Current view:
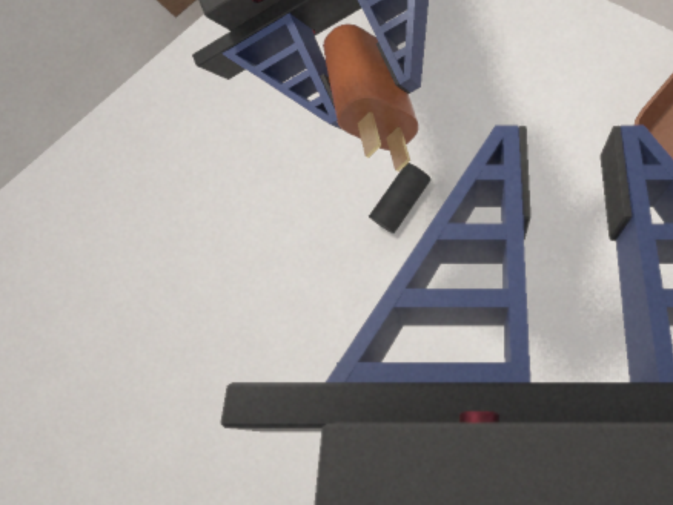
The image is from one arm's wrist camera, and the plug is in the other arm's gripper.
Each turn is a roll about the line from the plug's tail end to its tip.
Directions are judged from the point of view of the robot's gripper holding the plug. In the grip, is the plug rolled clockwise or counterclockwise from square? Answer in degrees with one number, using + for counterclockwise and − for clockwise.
-19
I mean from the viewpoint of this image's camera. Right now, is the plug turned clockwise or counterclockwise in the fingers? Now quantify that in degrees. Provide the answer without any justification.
Counterclockwise, 19°
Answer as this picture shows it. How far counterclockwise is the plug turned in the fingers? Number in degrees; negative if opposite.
19
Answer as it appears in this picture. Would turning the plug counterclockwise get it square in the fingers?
No
